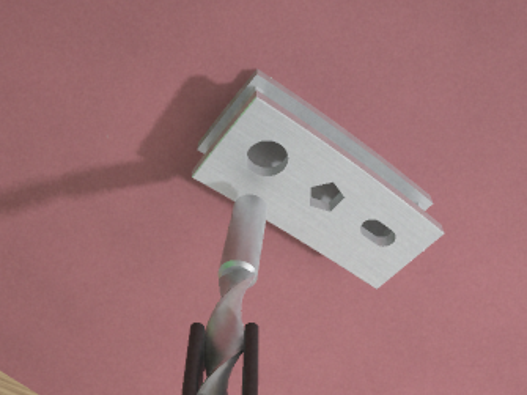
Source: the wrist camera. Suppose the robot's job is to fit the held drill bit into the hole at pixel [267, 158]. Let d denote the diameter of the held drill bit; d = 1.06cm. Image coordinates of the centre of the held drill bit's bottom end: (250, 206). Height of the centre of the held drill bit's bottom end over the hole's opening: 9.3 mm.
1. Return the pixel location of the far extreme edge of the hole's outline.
(266, 176)
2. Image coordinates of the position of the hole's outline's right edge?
(288, 159)
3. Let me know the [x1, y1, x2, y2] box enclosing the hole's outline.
[245, 140, 288, 176]
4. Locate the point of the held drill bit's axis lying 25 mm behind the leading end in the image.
(241, 255)
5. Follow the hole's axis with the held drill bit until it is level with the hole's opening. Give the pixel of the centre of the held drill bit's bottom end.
(251, 191)
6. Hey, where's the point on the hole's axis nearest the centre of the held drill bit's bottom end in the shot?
(267, 173)
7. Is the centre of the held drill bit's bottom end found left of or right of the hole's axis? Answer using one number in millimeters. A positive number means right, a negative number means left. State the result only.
-5
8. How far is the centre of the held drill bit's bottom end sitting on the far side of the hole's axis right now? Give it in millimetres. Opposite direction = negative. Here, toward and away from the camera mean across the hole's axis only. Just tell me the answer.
12
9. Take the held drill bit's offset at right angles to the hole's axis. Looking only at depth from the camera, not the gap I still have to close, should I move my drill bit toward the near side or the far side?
Toward the near side.
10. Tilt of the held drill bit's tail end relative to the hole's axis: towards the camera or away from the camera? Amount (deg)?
1° towards
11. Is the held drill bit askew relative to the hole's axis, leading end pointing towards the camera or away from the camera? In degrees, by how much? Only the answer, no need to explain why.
1° away
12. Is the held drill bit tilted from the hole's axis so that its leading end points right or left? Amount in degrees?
5° right
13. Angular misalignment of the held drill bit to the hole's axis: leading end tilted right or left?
Right
